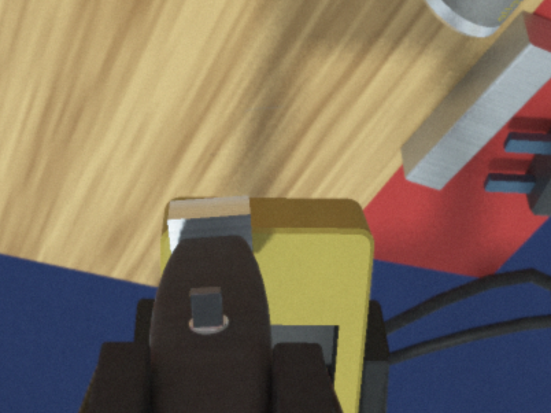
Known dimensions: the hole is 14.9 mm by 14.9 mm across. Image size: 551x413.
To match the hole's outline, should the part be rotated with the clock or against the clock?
with

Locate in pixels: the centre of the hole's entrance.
[298, 358]

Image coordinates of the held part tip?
[212, 233]

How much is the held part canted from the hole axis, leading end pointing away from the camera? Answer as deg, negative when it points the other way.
0.0

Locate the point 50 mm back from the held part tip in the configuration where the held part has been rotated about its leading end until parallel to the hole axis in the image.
[211, 381]

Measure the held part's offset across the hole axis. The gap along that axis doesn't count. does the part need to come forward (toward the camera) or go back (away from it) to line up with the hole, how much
back, 28.9 mm

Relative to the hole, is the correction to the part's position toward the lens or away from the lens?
Away from the lens

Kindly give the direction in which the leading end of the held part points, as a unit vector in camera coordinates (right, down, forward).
[-0.02, -0.49, 0.87]

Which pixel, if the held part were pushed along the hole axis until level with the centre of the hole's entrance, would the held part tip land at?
[212, 227]
